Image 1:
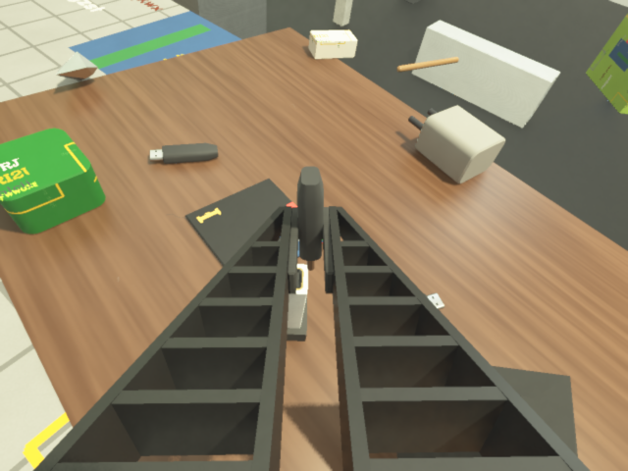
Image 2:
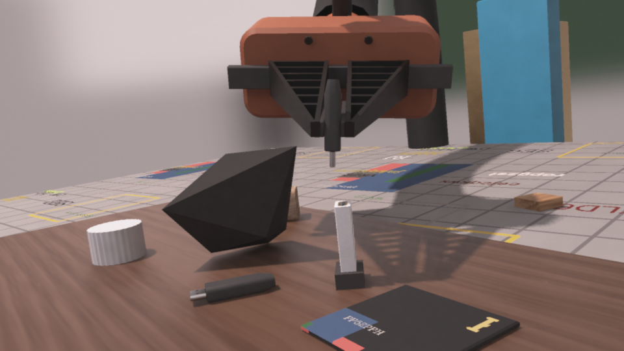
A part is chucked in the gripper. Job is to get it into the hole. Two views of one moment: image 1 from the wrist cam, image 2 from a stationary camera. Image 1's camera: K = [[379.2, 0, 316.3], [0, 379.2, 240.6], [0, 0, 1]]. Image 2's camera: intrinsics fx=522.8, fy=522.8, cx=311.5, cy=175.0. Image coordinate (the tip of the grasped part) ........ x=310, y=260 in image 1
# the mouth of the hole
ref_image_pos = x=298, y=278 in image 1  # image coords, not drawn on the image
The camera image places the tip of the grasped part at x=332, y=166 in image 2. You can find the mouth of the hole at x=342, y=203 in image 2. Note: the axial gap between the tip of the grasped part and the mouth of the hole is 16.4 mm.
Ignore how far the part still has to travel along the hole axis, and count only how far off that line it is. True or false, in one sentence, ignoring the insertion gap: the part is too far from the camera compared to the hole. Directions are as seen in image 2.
True, it is too far from the camera.
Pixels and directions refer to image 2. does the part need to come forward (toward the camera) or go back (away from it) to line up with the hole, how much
forward, 3.2 mm
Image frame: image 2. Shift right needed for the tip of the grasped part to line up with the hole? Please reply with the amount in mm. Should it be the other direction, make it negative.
2.7
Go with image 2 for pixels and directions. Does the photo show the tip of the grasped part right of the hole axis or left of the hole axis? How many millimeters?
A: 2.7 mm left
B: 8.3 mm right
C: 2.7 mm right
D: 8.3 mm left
A
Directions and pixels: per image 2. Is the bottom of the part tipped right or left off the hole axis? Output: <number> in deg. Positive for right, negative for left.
-6
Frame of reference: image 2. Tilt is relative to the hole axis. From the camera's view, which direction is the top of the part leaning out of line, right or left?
Right
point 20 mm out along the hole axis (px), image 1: x=303, y=246
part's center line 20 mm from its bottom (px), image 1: x=310, y=220
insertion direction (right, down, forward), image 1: [-0.12, 0.61, 0.79]
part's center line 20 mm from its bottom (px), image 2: x=332, y=120
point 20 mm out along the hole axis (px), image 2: x=338, y=158
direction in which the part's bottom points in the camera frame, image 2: [0.00, 0.99, 0.15]
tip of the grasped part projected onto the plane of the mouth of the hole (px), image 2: x=336, y=202
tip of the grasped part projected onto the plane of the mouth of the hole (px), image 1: x=305, y=286
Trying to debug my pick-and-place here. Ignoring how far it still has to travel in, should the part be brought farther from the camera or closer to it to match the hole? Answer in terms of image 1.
Farther
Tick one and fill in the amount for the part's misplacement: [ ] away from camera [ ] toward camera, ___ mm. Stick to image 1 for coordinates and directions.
Toward camera, 2.6 mm
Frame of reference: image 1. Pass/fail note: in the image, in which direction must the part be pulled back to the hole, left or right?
Left
